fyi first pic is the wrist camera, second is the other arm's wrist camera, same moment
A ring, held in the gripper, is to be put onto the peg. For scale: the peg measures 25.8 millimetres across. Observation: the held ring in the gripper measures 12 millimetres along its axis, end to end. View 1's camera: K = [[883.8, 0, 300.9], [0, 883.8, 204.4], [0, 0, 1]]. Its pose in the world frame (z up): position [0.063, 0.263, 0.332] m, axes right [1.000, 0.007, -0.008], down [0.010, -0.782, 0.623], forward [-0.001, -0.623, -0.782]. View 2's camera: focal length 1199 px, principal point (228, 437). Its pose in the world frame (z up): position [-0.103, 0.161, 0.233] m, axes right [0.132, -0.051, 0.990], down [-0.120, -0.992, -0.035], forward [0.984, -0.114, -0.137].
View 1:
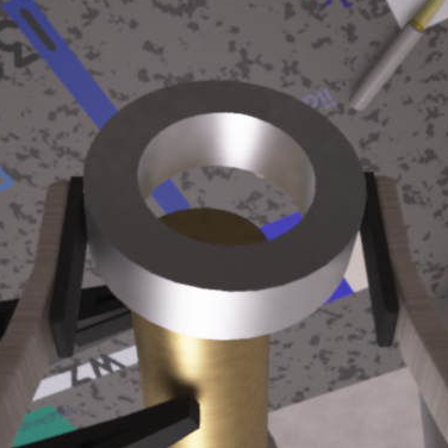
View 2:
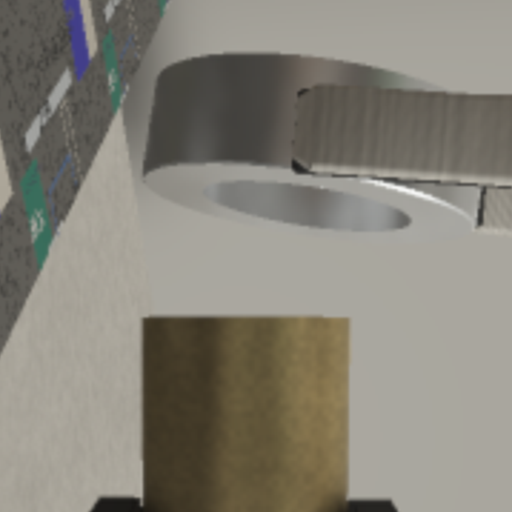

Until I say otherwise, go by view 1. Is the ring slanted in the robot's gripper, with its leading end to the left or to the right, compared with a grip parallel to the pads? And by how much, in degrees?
4.7° left
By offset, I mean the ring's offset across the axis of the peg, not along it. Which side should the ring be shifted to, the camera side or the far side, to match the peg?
The far side, 7.6 mm.
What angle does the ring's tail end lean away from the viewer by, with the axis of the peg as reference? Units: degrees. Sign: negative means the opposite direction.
-8.8
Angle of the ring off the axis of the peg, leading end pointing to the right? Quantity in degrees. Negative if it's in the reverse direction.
-4.6
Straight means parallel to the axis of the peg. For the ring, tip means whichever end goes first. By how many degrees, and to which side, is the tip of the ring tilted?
4.6° to the left
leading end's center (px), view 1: (222, 226)
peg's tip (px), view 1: (199, 256)
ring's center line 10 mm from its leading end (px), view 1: (226, 185)
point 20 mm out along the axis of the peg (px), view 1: (194, 168)
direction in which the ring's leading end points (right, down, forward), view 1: [-0.14, 0.64, 0.76]
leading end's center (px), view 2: (306, 207)
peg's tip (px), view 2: (245, 317)
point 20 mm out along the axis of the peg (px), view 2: (246, 153)
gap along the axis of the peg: 13.8 mm
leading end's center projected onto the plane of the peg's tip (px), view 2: (305, 317)
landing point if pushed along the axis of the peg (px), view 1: (223, 286)
